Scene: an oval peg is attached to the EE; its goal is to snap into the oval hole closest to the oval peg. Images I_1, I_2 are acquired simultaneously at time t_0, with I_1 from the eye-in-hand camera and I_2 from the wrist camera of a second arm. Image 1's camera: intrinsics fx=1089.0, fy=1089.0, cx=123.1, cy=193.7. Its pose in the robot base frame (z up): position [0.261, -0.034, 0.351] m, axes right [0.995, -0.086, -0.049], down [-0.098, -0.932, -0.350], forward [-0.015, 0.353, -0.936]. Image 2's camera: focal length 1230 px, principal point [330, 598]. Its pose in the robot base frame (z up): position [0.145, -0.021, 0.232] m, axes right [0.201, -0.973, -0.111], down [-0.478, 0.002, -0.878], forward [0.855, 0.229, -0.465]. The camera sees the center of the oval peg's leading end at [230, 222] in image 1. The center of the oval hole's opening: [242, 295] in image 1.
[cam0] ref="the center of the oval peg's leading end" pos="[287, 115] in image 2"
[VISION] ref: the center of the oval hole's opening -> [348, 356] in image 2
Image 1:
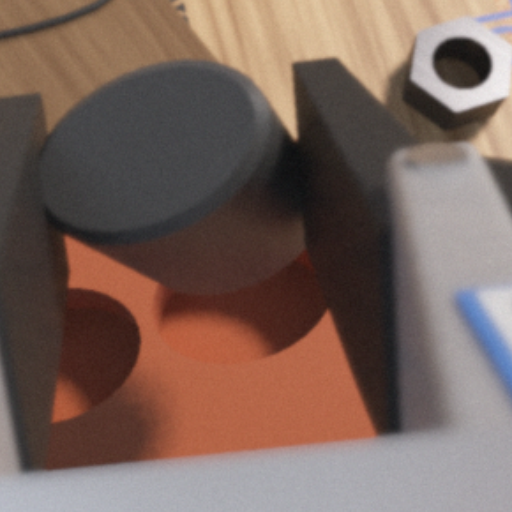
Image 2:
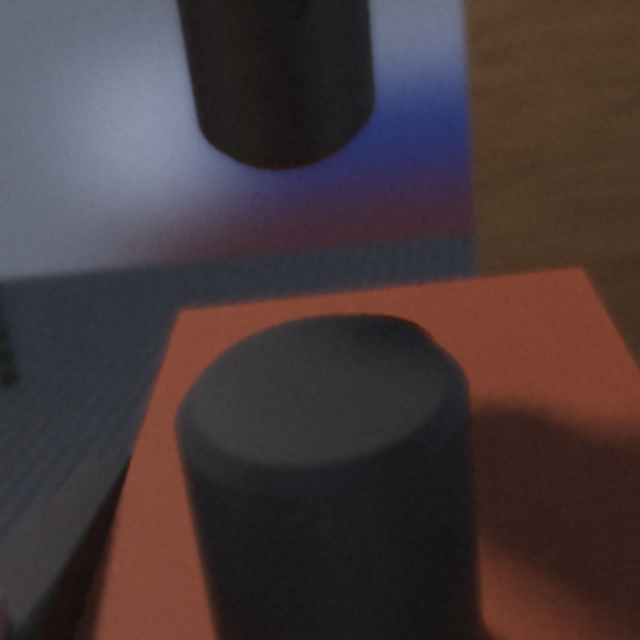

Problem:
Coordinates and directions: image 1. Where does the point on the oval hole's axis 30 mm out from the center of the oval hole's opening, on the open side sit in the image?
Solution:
[239, 236]
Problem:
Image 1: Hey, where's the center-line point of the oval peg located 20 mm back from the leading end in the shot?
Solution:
[186, 185]
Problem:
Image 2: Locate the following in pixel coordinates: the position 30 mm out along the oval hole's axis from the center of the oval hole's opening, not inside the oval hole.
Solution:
[316, 67]
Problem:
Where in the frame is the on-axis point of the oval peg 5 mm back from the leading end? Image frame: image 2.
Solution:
[281, 65]
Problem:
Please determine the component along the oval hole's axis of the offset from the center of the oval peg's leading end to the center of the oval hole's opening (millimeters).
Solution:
26
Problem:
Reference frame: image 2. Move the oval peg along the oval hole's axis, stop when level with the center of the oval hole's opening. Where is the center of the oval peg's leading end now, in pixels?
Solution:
[317, 359]
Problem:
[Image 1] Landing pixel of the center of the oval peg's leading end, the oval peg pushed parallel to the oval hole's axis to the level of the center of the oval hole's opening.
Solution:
[234, 274]
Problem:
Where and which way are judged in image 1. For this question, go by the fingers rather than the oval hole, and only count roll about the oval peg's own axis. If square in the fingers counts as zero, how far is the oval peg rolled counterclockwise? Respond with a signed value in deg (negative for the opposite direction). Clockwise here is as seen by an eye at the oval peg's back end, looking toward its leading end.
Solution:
12
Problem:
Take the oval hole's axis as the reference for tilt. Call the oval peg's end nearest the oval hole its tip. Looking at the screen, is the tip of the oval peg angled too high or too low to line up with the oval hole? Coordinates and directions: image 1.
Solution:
Too high
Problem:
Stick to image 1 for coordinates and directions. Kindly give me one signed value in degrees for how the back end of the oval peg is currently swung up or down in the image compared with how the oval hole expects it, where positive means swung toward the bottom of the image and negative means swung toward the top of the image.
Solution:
+5°
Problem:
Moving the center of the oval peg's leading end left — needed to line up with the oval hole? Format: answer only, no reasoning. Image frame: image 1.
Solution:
No
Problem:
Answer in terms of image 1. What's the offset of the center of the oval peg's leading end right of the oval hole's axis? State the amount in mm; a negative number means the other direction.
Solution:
-1
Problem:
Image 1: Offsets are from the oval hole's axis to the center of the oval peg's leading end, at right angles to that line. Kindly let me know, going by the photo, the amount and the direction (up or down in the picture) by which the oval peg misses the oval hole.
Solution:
Up, 3 mm
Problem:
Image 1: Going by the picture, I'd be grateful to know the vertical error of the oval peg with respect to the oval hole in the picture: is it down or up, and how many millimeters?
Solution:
Up, 3 mm
